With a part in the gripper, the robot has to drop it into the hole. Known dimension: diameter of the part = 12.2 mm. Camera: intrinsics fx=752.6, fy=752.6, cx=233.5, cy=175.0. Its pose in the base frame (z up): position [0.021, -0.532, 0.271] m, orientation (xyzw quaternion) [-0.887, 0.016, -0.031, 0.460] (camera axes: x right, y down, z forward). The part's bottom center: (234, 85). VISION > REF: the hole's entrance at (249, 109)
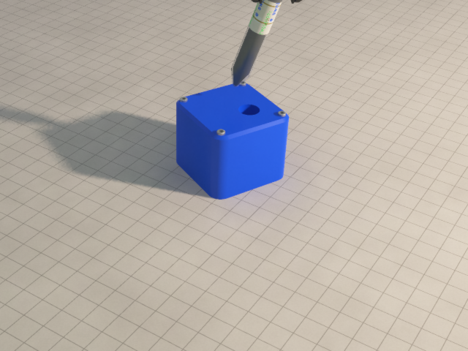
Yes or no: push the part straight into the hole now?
No. Swing the part's back end 17 deg left and 7 deg to the far side, pivoting on its bottom. Shift the part 9.4 mm right and 9.6 mm to the near side. Then guide it straight in.

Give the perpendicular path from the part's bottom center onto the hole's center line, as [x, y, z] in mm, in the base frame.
[8.4, -10.5, 0.0]

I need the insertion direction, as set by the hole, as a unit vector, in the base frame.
[0.00, 0.00, -1.00]

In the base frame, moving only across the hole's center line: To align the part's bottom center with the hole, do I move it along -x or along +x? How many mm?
8.4 mm +x

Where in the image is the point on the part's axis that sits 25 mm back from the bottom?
(248, 52)

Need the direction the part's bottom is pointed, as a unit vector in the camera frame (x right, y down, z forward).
[-0.32, 0.69, 0.64]

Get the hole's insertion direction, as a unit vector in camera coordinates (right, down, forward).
[-0.04, 0.82, 0.58]

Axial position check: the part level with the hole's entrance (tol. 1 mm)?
no

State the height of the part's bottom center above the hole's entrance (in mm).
10.7

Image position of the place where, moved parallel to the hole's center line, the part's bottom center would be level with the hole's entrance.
(234, 101)

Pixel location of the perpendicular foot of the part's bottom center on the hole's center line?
(250, 94)

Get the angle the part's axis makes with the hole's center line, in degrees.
18
